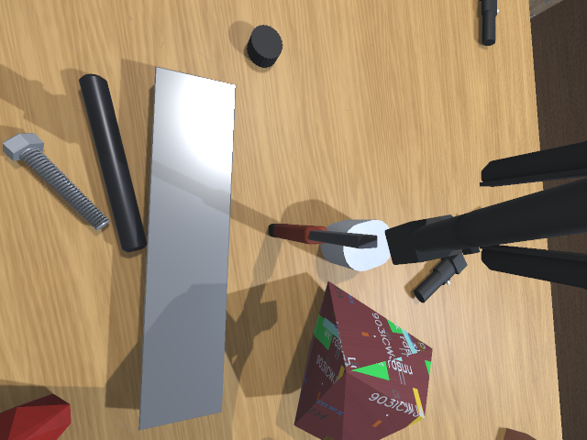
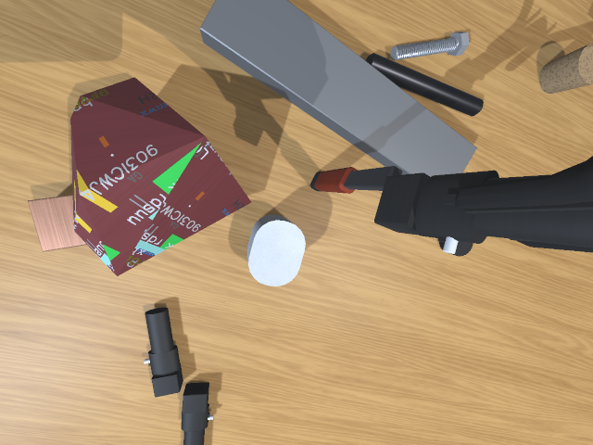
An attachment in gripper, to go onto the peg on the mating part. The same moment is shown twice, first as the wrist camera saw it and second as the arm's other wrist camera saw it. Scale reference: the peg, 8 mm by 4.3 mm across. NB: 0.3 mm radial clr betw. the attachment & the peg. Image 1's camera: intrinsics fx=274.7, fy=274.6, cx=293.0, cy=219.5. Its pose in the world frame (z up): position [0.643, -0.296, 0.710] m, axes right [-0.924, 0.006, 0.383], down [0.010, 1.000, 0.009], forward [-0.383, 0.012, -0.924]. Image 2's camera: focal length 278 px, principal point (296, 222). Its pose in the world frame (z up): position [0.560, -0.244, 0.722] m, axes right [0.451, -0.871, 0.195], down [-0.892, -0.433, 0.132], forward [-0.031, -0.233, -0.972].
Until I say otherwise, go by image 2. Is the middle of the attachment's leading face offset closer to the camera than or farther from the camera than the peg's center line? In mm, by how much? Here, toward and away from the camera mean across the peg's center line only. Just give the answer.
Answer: 4 mm closer

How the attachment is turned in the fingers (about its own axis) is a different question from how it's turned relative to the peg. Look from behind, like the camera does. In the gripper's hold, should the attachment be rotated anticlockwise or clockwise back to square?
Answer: It should be rotated clockwise by 8 degrees.

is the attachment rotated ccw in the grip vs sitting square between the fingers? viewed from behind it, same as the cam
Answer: yes

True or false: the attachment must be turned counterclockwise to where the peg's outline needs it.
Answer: False

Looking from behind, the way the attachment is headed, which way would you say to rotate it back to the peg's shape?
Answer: Clockwise.

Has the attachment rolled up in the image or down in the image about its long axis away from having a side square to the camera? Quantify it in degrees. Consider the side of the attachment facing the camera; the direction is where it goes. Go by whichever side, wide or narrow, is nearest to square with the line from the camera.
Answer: 18° up

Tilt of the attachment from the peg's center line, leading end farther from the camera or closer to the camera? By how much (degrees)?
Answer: 16° closer

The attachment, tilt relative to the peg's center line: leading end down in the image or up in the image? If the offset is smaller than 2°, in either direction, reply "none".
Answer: Down

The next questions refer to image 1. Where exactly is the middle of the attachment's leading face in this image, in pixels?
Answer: (408, 243)

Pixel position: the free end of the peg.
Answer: (368, 241)

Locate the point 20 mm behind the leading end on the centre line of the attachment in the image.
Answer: (457, 233)

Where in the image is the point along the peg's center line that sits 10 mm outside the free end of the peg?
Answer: (389, 244)

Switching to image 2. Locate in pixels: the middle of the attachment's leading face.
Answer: (392, 204)

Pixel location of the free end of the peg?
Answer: (392, 178)

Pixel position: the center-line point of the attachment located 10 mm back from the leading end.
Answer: (419, 205)

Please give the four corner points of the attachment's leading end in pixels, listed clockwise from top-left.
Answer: (386, 175), (410, 188), (398, 232), (372, 222)

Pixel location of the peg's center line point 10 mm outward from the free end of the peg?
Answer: (410, 177)

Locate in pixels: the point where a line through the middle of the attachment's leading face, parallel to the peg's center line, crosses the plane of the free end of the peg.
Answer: (379, 203)

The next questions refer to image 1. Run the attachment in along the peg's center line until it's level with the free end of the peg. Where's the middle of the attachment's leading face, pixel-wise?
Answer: (390, 241)

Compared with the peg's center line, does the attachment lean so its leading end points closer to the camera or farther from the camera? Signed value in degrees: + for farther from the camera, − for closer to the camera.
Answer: 12

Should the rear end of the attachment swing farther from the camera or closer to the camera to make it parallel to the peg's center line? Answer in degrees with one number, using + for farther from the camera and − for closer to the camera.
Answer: 12

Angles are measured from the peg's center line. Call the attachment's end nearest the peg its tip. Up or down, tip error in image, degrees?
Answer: Down 11°

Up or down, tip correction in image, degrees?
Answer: Up 11°
